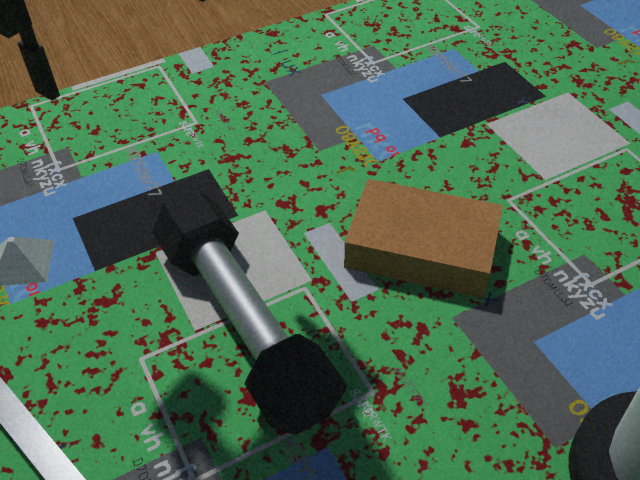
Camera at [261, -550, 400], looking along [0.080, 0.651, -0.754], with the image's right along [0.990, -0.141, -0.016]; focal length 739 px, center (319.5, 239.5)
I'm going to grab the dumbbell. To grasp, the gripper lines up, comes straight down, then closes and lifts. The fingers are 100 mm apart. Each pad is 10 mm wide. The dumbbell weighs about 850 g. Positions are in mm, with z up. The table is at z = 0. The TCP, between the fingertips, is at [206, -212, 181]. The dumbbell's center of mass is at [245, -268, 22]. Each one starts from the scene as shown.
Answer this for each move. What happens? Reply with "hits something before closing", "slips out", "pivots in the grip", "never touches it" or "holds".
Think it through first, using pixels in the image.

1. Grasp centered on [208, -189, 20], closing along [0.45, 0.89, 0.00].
Open fingertips: [148, 273] and [210, 172]
Their height above the table: 20 mm
Way in: clear.
The fingers overlap it by 24 mm from their tips.
They meet a corner or a slope.
That's too steep for friction to hold.
Answer: slips out

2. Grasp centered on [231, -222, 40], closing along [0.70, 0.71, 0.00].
Open fingertips: [158, 281] and [261, 188]
Their height above the table: 40 mm
Way in: clear.
The fingers overlap it by 4 mm from their tips.
They meet a corner or a slope.
That's too steep for friction to hold.
Answer: slips out
